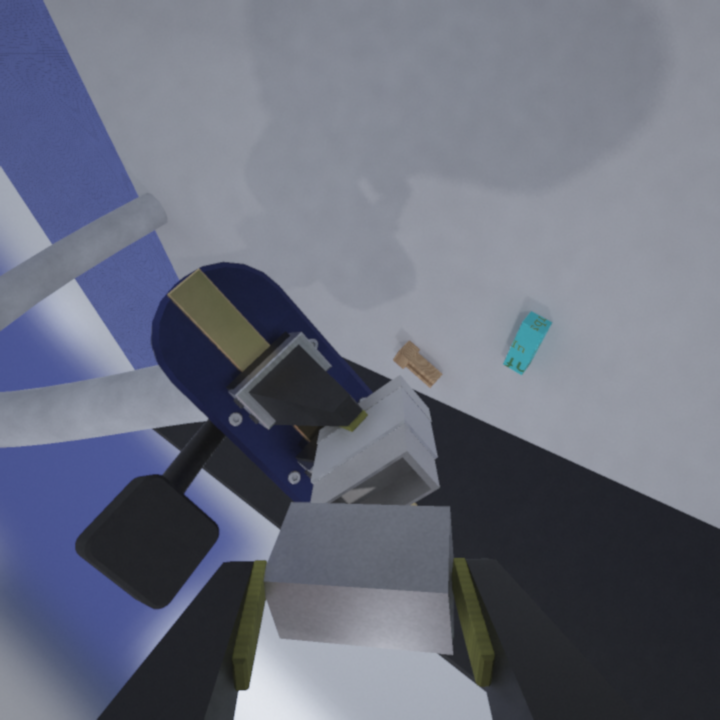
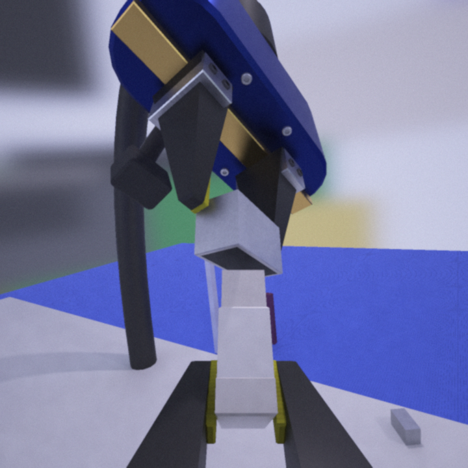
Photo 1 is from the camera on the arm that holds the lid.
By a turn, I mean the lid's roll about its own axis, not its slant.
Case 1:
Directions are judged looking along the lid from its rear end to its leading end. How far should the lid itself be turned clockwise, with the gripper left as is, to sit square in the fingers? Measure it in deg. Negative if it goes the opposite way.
9

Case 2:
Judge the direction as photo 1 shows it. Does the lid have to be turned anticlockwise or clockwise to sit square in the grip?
clockwise

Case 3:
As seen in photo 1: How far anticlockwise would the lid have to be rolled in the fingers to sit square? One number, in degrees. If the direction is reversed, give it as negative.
-9

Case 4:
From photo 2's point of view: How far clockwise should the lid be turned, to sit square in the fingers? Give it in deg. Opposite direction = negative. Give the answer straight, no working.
-9
